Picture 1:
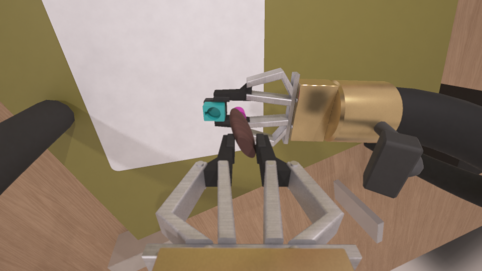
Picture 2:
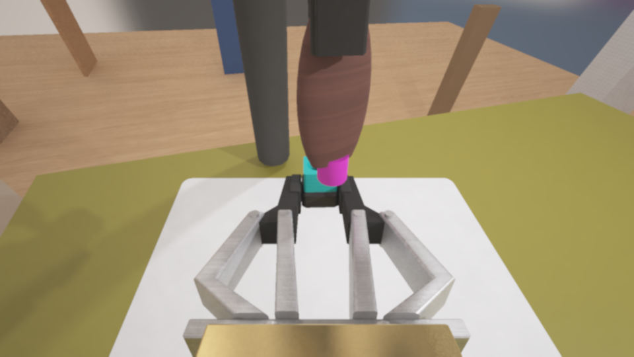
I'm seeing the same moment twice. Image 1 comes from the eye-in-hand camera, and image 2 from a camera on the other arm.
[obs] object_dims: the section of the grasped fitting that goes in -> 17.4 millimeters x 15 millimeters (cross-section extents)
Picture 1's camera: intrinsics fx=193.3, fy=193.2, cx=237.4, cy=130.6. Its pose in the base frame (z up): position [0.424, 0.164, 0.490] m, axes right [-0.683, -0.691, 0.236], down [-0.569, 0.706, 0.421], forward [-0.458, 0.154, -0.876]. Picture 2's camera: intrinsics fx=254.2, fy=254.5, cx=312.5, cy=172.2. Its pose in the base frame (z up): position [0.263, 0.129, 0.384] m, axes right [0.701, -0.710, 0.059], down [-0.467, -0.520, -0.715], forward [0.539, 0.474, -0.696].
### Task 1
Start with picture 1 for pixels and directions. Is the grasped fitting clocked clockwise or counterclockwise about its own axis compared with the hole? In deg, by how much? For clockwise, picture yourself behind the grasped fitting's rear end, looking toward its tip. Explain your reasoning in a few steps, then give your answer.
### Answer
Across its tip, its midline runs from (231, 116) to (244, 108)
Matched to the hole, that would run from (230, 112) to (245, 112)
So it's rolled about 32° counterclockwise
=> Counterclockwise, 32 deg
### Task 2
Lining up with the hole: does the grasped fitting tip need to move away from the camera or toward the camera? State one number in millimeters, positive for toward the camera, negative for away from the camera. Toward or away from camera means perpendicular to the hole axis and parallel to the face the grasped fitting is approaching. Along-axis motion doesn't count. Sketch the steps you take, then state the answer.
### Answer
Picture 1: tip at (237, 112), hole at (213, 113)
Picture 2: tip at (331, 177), hole at (319, 164)
Let g be the gap along the axis, d the offset away from picture 1's camera, and s the offset to the right in picture 1
s ≈ 26.4 mm
In picture 1 it looks -10.2 mm out along the axis: 0.43 g + 0.9 d - 0.12 s = -10.2
In picture 2 it looks -6.4 mm out along the axis: 0.89 g + 0.08 d - 0.45 s = -6.4
Solving: g = 7.2 mm, d = -11.2 mm
=> -11.2
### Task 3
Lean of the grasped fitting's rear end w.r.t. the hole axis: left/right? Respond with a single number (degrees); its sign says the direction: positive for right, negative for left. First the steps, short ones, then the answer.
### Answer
Tip at (237, 112)
50 mm back along its center line: (243, 135)
If it were straight, that would be at (235, 135)
The difference has a component of 7.5 px right
At about 1.13 px/mm, that's 7.5 / 1.13 = 6.6 mm
Its rear end leans asin(6.6 / 50) = 8° that way, so its tip points left
=> 8
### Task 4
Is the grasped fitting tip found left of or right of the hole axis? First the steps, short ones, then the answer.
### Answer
Tip at (237, 112), hole at (213, 113)
Gap along the axis ≈ 7.0 mm
Pushed straight in, it lands at (238, 110)
Its miss has a component of 23.0 px right
Scale that way ≈ 0.87 px/mm
Offset = 23.0 / 0.87 = 26.4 mm
=> Right
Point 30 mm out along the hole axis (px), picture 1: (209, 125)
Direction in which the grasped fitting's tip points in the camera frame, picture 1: [-0.10, -0.49, 0.87]
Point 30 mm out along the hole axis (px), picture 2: (320, 116)
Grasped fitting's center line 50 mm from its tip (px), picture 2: (336, 74)
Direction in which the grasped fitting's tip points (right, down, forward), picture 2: [0.01, 0.80, 0.59]
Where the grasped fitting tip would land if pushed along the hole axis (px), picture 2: (331, 189)
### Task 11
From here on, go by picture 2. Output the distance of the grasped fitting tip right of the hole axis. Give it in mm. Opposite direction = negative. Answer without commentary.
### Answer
6.9
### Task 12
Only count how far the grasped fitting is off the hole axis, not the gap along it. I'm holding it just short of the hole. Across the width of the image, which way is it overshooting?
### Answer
To the right.
